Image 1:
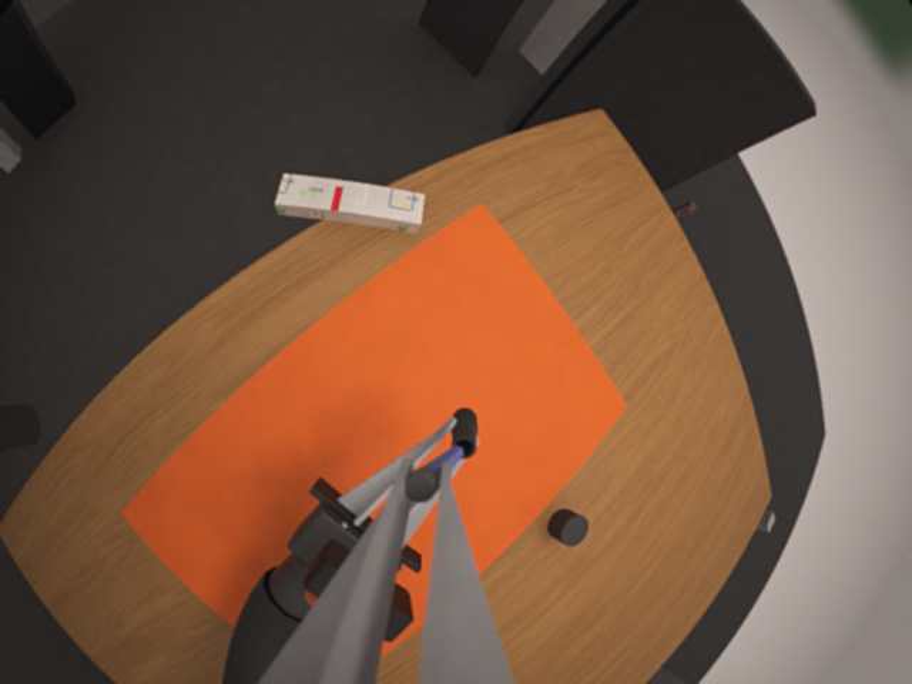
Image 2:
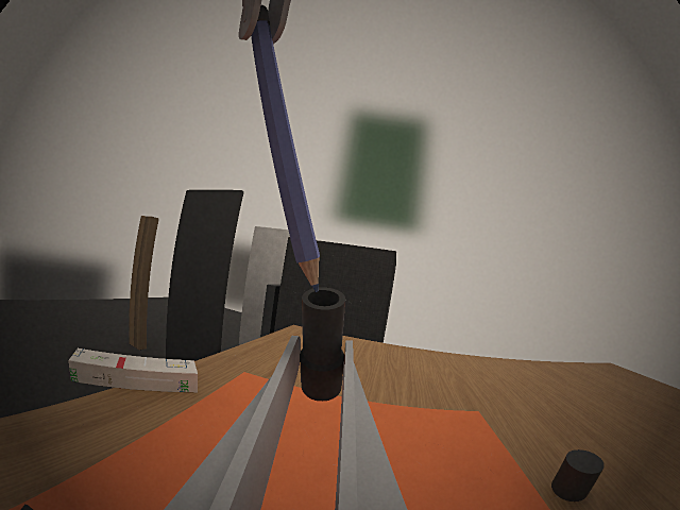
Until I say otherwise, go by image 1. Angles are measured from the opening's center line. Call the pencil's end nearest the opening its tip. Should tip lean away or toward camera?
toward
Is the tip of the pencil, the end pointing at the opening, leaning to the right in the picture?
Yes
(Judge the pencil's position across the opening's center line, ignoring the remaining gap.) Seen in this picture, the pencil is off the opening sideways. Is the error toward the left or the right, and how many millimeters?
Toward the left, 3.5 mm
